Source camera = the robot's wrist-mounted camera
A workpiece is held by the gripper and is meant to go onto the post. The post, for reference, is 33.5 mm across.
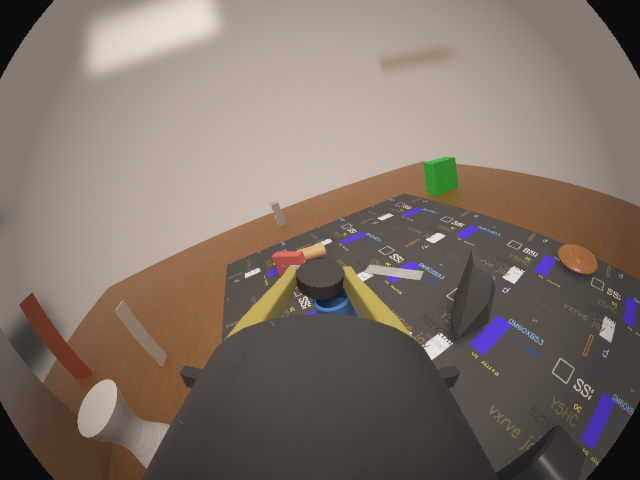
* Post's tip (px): (331, 296)
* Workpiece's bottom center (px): (320, 283)
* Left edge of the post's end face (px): (313, 302)
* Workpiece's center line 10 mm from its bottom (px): (320, 274)
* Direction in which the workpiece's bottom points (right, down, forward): [0.00, 0.88, 0.48]
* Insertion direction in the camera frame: [0.27, 0.87, 0.40]
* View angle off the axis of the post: 51 deg
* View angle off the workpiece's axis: 50 deg
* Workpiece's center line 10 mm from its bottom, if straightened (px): (316, 274)
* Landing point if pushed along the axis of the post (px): (321, 288)

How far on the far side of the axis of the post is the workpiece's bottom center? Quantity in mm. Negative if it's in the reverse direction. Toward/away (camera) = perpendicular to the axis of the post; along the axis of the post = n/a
15.1

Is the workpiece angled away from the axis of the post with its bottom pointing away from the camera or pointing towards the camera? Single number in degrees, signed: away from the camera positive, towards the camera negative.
7

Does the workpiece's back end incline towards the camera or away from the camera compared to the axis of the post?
Towards
